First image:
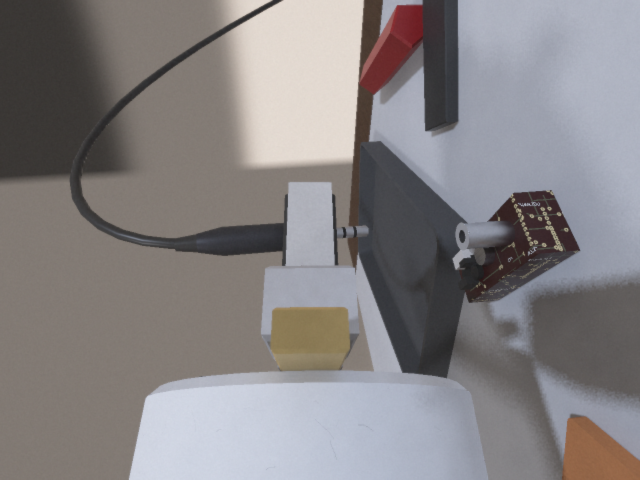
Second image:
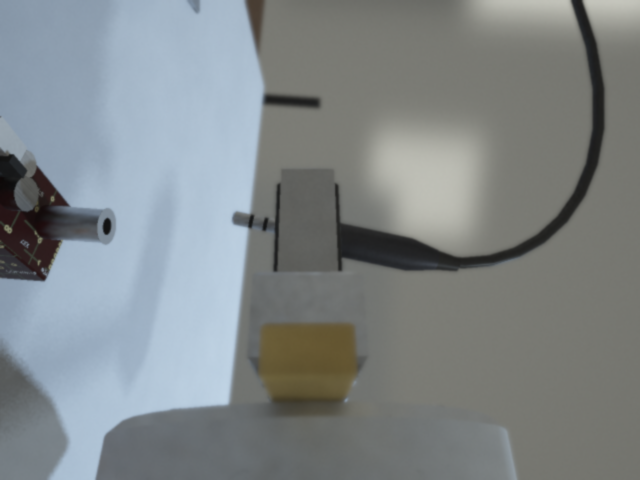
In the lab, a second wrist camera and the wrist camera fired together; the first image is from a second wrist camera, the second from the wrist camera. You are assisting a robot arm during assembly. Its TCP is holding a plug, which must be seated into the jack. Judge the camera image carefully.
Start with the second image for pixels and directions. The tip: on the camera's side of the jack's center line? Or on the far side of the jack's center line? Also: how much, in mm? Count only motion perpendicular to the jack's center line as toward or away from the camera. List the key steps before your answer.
The second image: tip at (232, 217), jack at (106, 226)
The first image: tip at (367, 230), jack at (462, 236)
Let g be the gap along the axis, d the offset away from the second image's camera, and s the offset downward in the second image
s ≈ -4.4 mm
In the second image it looks 27.6 mm out along the axis: 0.89 g + 0.45 d + 0.01 s = 27.6
In the first image it looks -4.2 mm across the axis (down is positive): -0.84 d + 0.54 s = -4.2
Solving: g = 30.0 mm, d = 2.2 mm
So: far side, 2.2 mm

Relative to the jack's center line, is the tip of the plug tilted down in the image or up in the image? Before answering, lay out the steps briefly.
Tip at (232, 217)
50 mm back along its center line: (427, 258)
If it were straight, that would be at (435, 232)
The difference has a component of 26.7 px down in the image
At about 4.0 px/mm, that's 26.7 / 4.0 = 6.7 mm
Its rear end leans asin(6.7 / 50) = 8° that way, so its tip points up in the image
So: up
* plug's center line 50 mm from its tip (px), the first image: (205, 242)
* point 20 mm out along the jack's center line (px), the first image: (401, 241)
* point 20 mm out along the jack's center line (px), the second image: (188, 232)
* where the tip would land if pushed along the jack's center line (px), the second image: (112, 208)
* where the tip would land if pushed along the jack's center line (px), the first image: (457, 224)

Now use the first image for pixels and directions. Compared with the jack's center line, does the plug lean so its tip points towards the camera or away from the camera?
away

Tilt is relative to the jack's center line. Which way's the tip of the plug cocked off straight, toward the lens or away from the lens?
Away

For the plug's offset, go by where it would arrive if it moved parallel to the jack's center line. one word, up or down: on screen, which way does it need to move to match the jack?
down

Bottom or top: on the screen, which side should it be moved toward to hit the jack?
bottom
